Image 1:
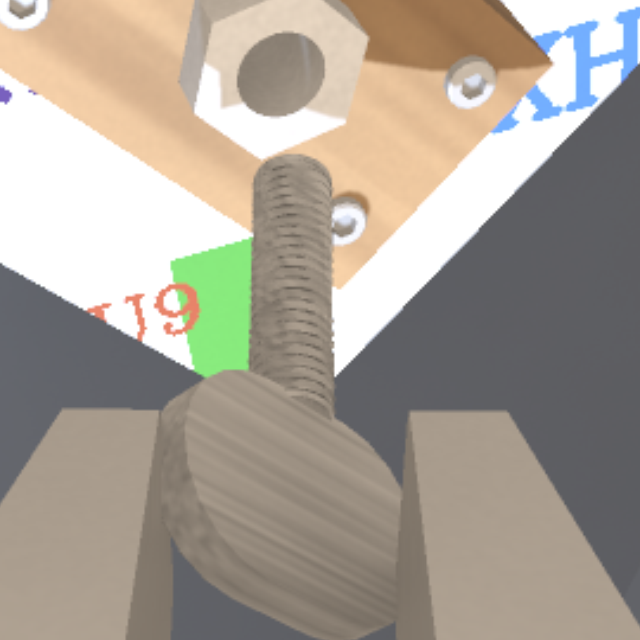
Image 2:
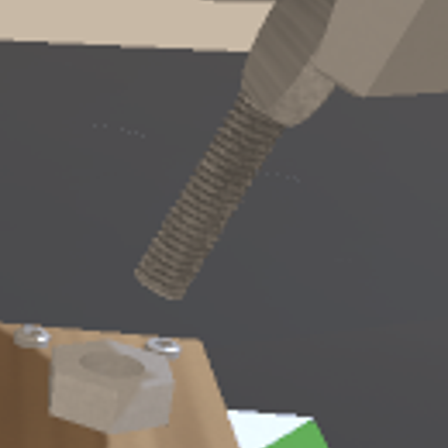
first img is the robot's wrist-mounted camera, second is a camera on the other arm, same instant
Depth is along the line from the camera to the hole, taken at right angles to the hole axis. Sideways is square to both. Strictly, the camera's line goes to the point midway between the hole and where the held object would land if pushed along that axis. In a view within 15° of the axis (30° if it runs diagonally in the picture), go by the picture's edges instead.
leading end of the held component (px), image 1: [292, 180]
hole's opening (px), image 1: [281, 75]
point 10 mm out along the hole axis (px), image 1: [320, 141]
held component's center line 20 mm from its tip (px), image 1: [290, 397]
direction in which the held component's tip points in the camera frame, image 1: [0.01, -0.85, 0.53]
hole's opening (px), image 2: [112, 364]
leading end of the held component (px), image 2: [157, 285]
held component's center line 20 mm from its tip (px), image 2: [256, 120]
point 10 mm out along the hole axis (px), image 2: [123, 276]
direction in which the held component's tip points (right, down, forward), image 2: [-0.44, 0.81, 0.39]
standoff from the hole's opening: 9 mm
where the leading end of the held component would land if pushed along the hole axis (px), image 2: [146, 363]
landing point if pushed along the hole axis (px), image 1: [259, 120]
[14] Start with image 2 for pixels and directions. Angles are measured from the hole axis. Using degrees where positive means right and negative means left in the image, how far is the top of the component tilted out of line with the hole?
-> 22°
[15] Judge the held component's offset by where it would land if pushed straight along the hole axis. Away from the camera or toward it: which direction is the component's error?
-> Away from the camera.
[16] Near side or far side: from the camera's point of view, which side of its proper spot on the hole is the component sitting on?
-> Far side
